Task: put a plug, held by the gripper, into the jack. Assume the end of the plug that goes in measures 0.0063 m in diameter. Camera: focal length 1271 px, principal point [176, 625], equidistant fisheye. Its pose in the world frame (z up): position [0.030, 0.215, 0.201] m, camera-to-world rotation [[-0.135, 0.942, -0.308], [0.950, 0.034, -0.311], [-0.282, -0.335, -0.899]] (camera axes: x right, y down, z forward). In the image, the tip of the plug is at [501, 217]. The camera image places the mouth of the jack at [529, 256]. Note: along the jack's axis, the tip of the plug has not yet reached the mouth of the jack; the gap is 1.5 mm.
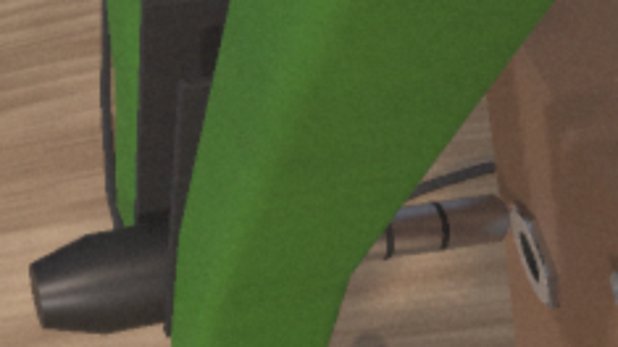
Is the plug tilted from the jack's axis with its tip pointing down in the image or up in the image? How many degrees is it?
Down, 9°
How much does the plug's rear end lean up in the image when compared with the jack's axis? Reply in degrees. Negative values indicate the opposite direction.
9
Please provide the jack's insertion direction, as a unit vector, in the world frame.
[-0.37, 0.93, 0.00]
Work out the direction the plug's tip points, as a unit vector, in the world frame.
[-0.40, 0.85, -0.34]
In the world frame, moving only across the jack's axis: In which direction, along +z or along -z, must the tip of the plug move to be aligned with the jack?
-z
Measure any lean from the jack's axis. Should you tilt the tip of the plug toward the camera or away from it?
toward
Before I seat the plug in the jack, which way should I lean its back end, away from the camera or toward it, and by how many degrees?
Away from the camera, by 18 degrees.
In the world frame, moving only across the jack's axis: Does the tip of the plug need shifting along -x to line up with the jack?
No
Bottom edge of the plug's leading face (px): [505, 233]
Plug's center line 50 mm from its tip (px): [118, 280]
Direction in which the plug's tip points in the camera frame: [0.96, -0.23, 0.16]
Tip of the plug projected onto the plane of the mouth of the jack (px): [512, 213]
